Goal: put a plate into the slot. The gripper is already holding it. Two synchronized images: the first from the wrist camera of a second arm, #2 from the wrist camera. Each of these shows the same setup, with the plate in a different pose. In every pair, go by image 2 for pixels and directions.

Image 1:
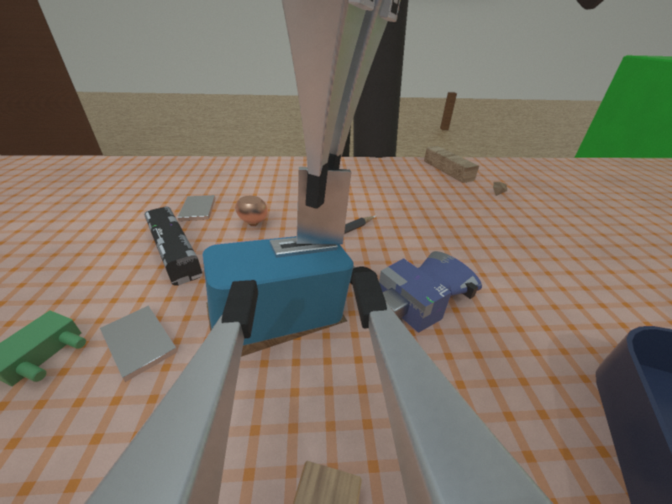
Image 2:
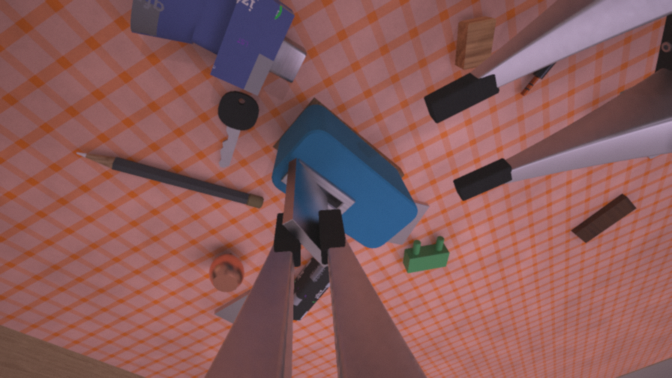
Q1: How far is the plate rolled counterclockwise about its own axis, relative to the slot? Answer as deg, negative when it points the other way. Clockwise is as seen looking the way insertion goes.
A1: -17.4
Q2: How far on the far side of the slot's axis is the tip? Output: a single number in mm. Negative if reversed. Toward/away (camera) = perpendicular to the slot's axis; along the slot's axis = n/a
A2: -8.3
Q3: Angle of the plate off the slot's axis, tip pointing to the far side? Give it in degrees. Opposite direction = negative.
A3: -3.2
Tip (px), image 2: [308, 180]
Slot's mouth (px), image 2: [319, 192]
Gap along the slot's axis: 0.9 mm

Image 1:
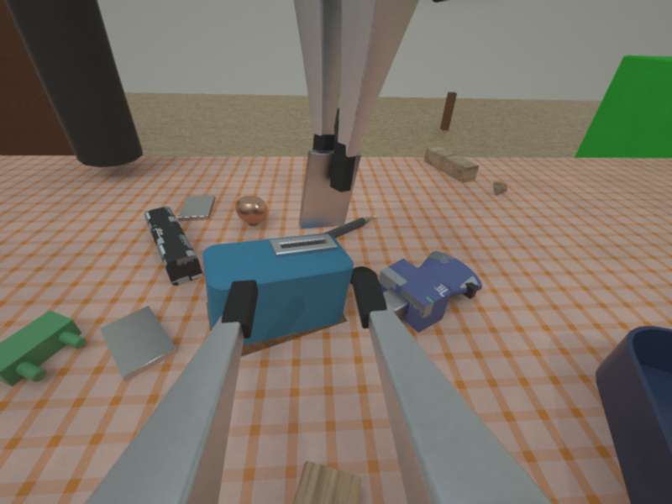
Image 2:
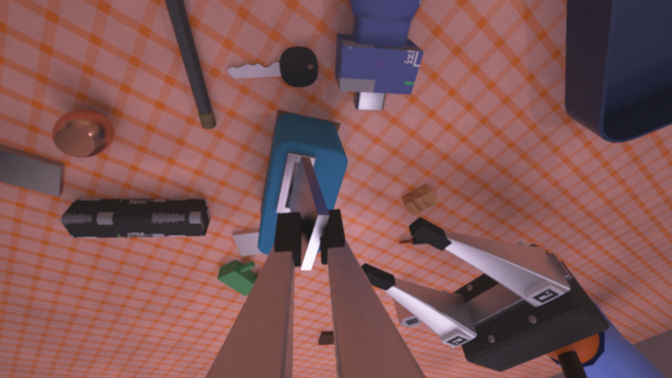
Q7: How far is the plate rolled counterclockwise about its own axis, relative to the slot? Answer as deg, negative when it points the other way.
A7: -1.2
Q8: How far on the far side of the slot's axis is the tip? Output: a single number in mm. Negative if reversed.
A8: -10.8
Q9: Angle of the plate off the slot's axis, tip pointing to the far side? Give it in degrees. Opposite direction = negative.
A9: -1.1
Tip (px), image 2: [298, 181]
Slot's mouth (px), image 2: [295, 186]
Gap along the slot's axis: 11.8 mm

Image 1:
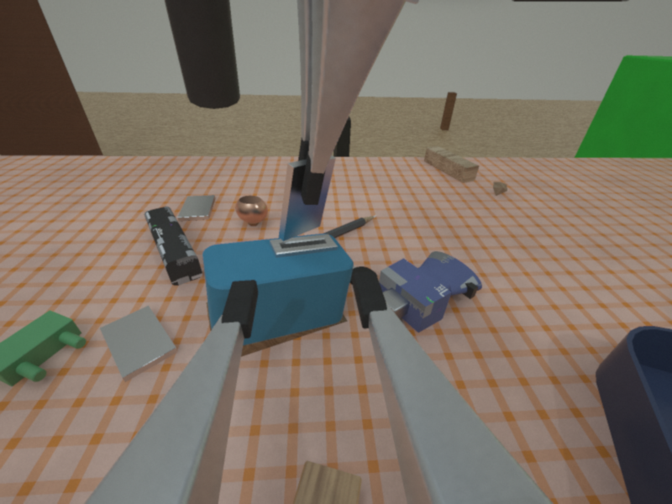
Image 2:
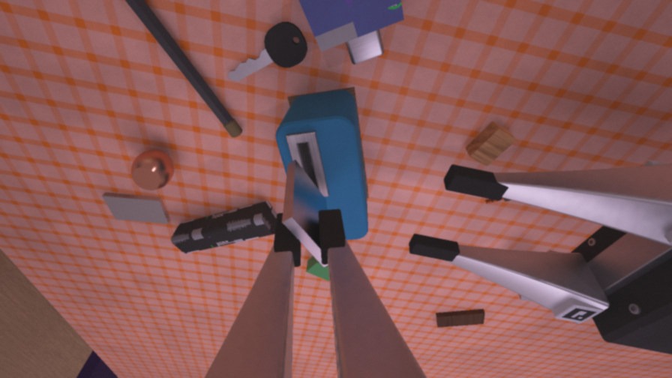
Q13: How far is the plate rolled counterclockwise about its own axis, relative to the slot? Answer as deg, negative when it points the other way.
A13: 21.4
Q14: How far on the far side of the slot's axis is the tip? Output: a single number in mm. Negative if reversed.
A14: 3.2
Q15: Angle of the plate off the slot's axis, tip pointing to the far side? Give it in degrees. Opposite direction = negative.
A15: 4.3
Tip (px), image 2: [307, 182]
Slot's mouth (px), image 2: [308, 168]
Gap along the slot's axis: 8.9 mm

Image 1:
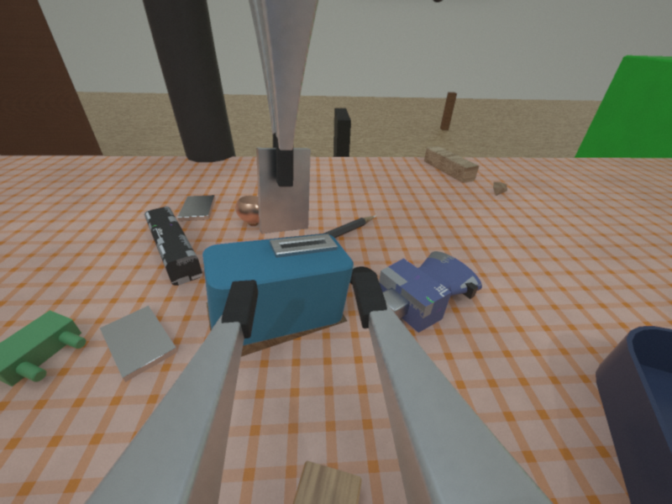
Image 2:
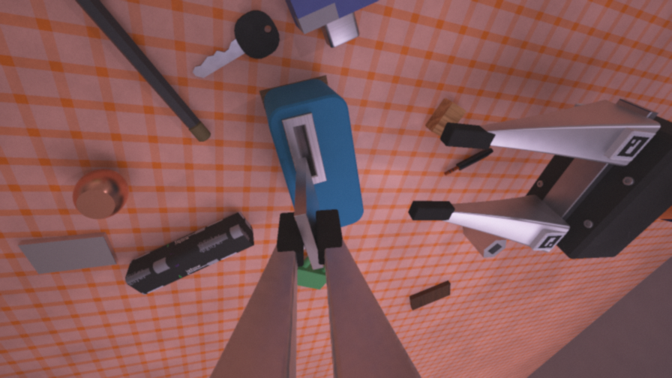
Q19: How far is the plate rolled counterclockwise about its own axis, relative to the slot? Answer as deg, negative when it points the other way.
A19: 1.5
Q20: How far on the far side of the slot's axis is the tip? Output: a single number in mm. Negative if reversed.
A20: 12.2
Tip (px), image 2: [308, 182]
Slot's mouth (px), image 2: [306, 153]
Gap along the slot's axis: 9.2 mm
